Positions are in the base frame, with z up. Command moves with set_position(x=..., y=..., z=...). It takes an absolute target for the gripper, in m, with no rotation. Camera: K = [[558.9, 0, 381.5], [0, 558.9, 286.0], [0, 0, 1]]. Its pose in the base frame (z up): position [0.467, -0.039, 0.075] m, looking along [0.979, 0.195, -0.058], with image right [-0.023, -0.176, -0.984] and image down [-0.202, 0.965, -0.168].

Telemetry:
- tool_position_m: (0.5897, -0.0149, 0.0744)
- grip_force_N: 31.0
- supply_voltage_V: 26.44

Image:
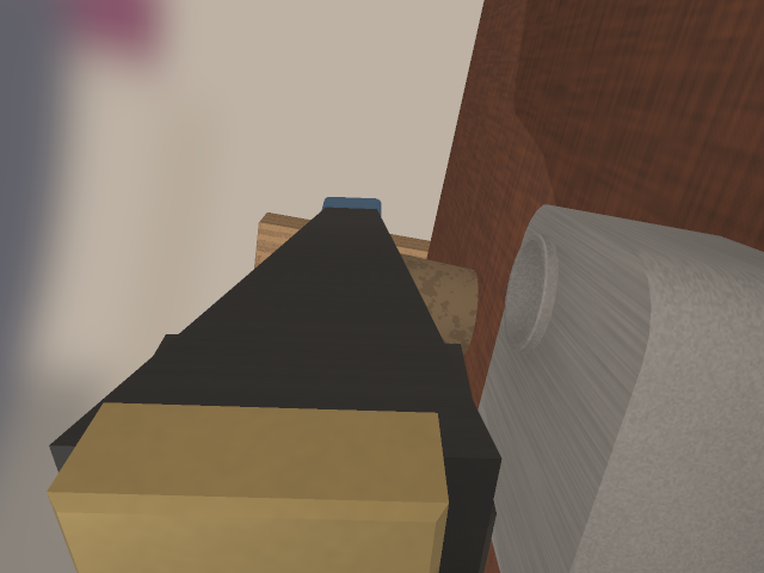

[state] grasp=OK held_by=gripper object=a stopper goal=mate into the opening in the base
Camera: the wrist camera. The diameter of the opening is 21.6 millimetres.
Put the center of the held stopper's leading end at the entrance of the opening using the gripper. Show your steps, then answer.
Now at (0.5897, -0.0149, 0.0744)
Move by (-0.0043, -0.0071, -0.0096)
x: 0.5897 - 0.0043 = 0.5854
y: -0.0149 - 0.0071 = -0.0220
z: 0.0744 - 0.0096 = 0.0648
Final answer: set_position(x=0.5854, y=-0.0220, z=0.0648)

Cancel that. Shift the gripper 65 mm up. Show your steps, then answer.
Now at (0.5897, -0.0149, 0.0744)
Move by (0.0000, 0.0000, 0.0650)
x: 0.5897 + 0.0000 = 0.5897
y: -0.0149 + 0.0000 = -0.0149
z: 0.0744 + 0.0650 = 0.1394
Final answer: set_position(x=0.5897, y=-0.0149, z=0.1394)
